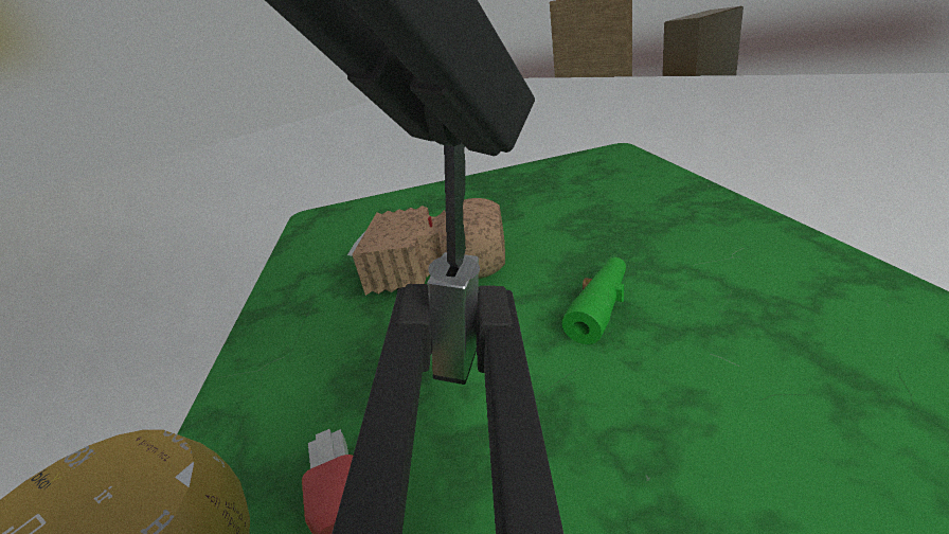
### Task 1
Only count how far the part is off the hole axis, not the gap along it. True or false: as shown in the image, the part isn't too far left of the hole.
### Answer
True
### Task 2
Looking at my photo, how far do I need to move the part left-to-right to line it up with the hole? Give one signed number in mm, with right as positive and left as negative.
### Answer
-0.8 mm
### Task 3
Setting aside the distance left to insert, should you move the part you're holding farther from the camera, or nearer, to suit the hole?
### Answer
Farther
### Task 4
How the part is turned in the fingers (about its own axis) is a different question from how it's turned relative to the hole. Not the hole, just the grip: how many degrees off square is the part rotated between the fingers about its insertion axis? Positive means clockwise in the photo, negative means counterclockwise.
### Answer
-20°
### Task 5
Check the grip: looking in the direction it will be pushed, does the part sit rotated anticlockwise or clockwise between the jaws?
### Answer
It sits rotated anticlockwise between the jaws.
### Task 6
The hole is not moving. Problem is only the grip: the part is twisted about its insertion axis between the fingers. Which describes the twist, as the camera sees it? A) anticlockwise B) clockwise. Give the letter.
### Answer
A
